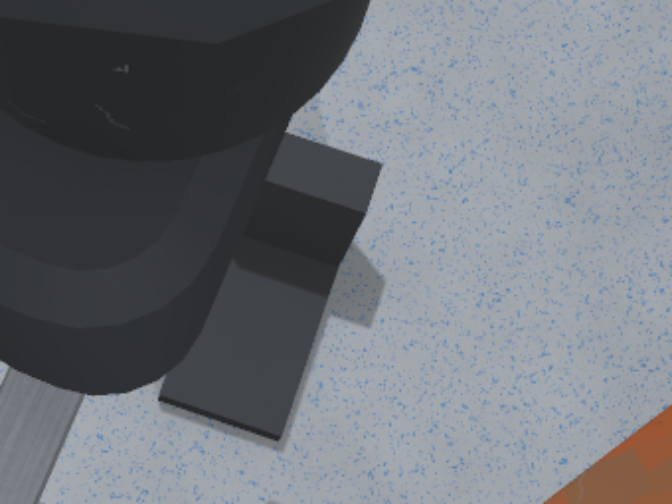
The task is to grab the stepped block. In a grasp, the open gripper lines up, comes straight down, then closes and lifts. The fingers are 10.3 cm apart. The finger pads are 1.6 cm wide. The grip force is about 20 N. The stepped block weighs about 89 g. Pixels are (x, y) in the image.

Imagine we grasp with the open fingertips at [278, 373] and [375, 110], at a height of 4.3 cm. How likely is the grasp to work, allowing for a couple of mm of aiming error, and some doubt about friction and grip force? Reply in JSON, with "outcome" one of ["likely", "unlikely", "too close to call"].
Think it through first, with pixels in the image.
Way in: clear.
The fingers overlap it by 2.6 cm from their tips.
Width at the pads: 1.8 cm
Once gripped, the pads press on it head-on.
Weight: about 89 g
Center of mass: [275, 256], 2.3 cm horizontally from the middle of where it's gripped
The pads can hold that.
Answer: {"outcome": "likely"}
